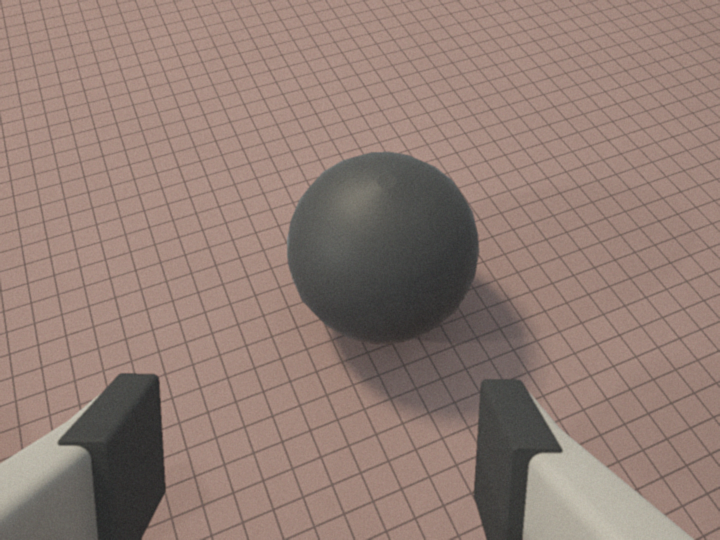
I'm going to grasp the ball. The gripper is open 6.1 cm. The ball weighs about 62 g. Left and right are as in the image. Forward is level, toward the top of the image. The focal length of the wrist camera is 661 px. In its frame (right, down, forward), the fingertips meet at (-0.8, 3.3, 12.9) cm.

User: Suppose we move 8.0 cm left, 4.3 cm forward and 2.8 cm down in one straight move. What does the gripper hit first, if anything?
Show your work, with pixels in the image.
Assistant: Path of the gripper's tip: (320, 437) to (30, 323)
Height above the table: 6.5 cm to 3.7 cm
Nothing is in the way.
Answer: Nothing

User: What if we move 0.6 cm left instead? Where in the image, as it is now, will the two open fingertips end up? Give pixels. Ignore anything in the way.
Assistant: (130, 434) and (443, 439)

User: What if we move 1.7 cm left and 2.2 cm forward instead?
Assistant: (103, 338) and (388, 342)
